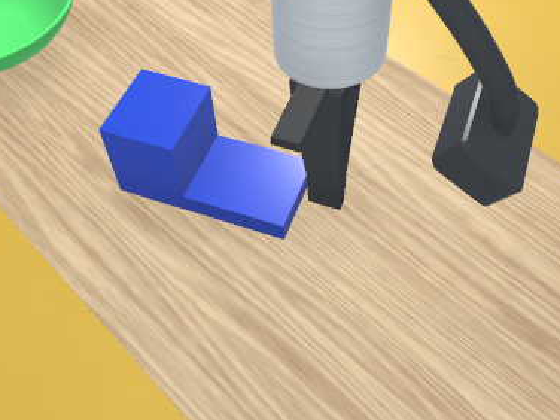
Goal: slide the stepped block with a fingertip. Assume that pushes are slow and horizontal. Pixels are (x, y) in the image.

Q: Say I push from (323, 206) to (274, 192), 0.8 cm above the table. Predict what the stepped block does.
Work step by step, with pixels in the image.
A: In the image, it goes mostly left.
The center of mass is at (186, 151). Projected to the push's height, it's at (189, 167).
The push's line passes through the center of mass.
Pushing left, through the center of mass, slides it with almost no turn.
Answer: It slides along with almost no turn.
